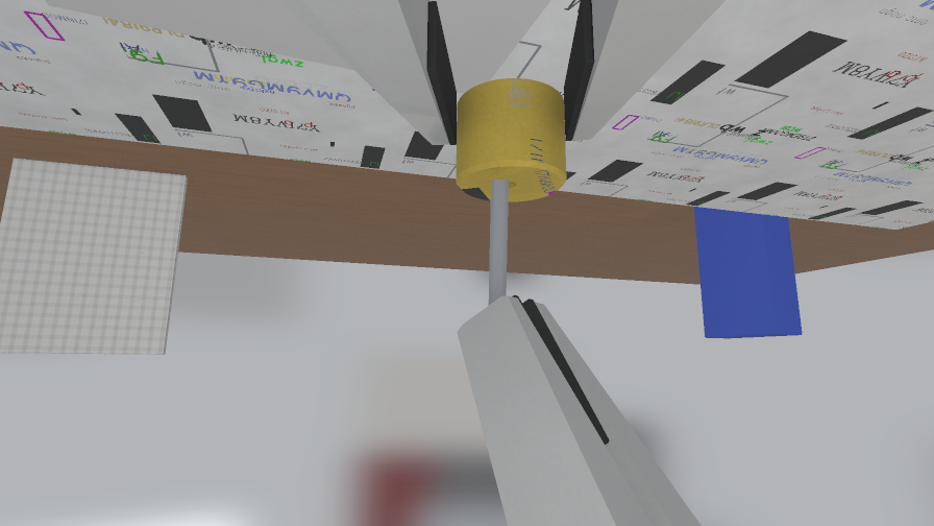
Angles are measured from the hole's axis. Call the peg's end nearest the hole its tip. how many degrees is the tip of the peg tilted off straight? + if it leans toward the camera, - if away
+13°

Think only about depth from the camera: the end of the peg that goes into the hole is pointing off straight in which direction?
Toward the camera

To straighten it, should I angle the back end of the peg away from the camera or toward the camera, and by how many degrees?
Toward the camera, 13 degrees

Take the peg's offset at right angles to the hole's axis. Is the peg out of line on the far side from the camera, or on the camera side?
On the camera side, 10 mm.

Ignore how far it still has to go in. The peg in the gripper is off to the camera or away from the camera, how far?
To the camera, 10 mm.

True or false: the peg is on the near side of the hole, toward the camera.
True

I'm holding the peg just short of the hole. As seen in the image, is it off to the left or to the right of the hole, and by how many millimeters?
To the left, 2 mm
